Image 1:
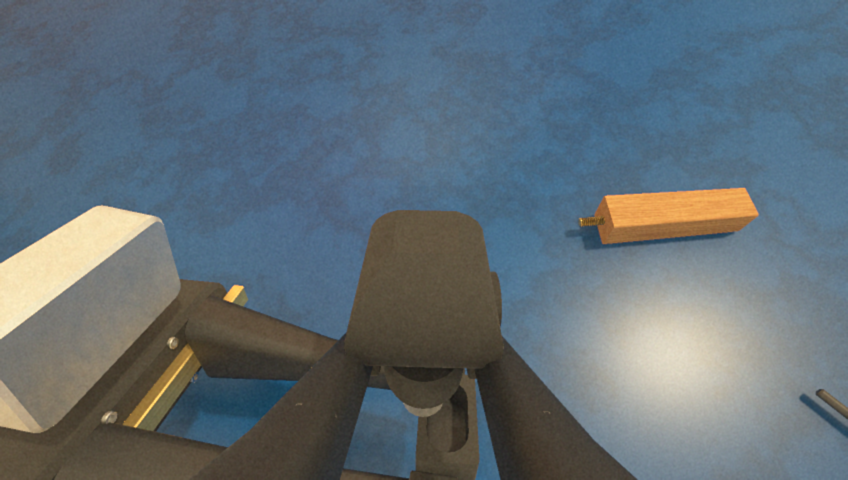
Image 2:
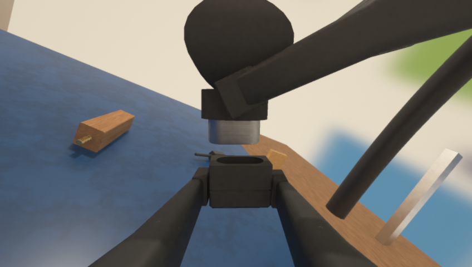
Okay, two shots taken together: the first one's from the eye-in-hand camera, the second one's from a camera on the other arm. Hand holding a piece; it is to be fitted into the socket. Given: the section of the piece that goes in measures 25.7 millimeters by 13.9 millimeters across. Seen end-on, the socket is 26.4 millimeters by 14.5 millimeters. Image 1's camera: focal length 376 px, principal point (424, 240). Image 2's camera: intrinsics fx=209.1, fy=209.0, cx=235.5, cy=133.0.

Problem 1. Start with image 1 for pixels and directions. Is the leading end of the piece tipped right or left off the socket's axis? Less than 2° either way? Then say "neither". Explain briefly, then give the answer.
Leading end at (423, 382)
50 mm back along its center line: (425, 274)
If it were straight, that would be at (426, 273)
The difference has a component of 0.8 px left
At about 3.73 px/mm, that's 0.8 / 3.73 = 0.2 mm
Its tail end leans asin(0.2 / 50) = 0° that way
So: neither

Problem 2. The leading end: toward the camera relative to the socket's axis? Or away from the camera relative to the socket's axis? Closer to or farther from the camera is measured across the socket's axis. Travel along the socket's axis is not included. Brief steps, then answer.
Image 1: leading end at (423, 382), socket at (447, 413)
Image 2: leading end at (234, 141), socket at (239, 160)
Let g be the gap along the axis, d the offset away from image 1's camera, and s the offset to the right in image 1
s ≈ -9.2 mm
In image 1 it looks 8.6 mm out along the axis: 0.49 g + 0.87 d + 0.06 s = 8.6
In image 2 it looks 9.0 mm out along the axis: 0.96 g - 0.02 d + 0.27 s = 9.0
Solving: g = 12.0 mm, d = 3.7 mm
So: Away

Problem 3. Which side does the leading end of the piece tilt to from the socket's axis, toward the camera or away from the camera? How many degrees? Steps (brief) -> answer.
Leading end at (423, 382)
50 mm back along its center line: (425, 274)
If it were straight, that would be at (426, 273)
The difference has a component of 0.6 px toward the camera
At about 2.48 px/mm, that's 0.6 / 2.48 = 0.2 mm
Its tail end leans asin(0.2 / 50) = 0° that way
So: 0°
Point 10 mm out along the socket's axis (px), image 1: (449, 398)
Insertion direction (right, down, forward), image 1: [-0.02, 0.81, 0.59]
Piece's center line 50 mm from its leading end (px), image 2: (236, 36)
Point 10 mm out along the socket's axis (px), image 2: (240, 142)
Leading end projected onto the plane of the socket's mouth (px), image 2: (233, 164)
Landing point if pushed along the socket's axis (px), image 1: (423, 401)

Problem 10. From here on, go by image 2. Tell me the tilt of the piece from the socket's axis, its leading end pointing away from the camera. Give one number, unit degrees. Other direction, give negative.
0
